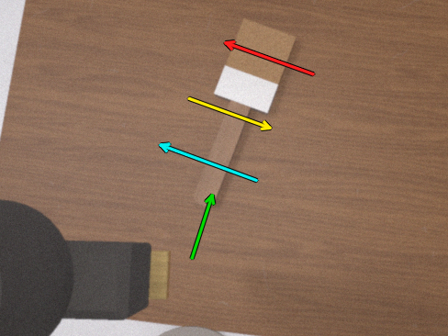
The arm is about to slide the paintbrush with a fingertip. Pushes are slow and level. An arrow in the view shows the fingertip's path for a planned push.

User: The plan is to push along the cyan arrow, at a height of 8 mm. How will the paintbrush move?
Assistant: It slides, and turns clockwise by about 40° (seen from above).
